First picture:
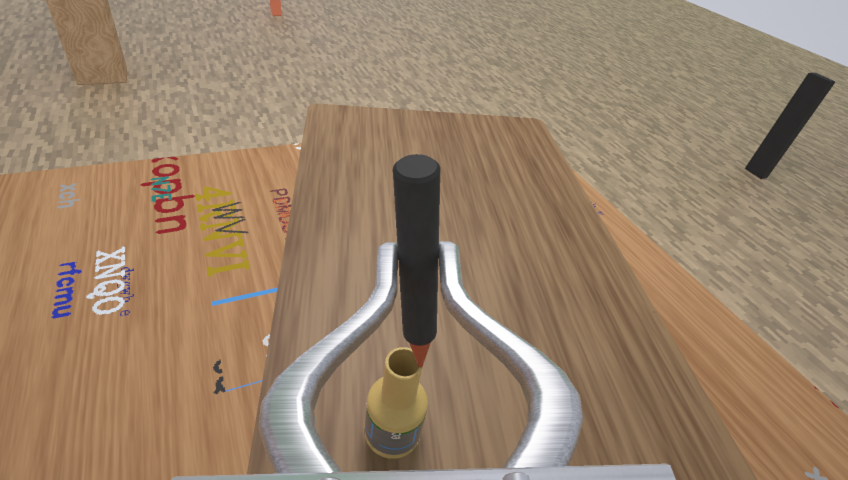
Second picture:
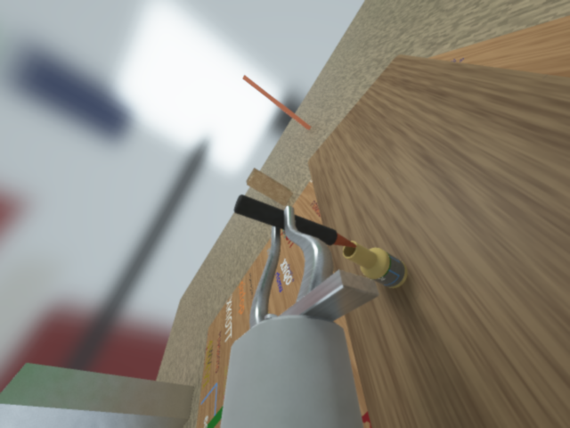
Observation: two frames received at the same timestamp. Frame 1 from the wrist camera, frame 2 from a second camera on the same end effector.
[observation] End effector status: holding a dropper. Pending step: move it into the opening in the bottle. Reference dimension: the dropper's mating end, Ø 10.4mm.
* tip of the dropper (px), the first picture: (420, 365)
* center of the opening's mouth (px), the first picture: (404, 362)
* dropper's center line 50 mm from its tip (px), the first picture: (418, 286)
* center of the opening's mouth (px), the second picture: (349, 249)
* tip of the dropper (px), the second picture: (355, 246)
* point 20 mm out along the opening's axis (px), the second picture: (331, 239)
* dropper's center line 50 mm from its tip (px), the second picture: (302, 226)
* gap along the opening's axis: 0.3 mm
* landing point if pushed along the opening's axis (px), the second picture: (356, 246)
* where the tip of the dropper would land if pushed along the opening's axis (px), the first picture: (420, 365)
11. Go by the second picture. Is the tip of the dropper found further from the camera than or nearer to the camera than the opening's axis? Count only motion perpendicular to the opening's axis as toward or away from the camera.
nearer
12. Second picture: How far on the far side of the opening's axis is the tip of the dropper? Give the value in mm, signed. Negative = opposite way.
-4.9
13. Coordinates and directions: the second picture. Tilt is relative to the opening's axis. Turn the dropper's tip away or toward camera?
away
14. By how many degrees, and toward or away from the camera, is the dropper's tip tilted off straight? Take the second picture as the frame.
2 degrees, toward the camera.
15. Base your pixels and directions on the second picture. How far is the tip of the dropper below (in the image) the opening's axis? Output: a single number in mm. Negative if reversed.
-4.7
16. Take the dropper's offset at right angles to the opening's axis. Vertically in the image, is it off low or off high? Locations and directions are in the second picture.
High
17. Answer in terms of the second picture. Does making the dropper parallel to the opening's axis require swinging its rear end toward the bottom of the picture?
no
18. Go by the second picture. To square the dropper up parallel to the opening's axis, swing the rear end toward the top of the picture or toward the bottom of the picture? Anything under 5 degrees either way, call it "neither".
up
